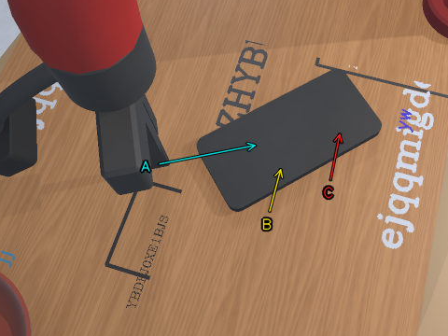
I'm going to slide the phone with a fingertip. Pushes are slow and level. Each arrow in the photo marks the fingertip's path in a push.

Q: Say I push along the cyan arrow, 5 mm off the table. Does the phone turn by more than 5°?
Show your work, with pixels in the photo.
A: The push goes from [159, 164] to [255, 145].
In the photo, it goes mostly right.
The center of mass is at [289, 136].
The push's line passes through the center of mass.
Pushing right, through the center of mass, slides it with almost no turn.
Answer: No
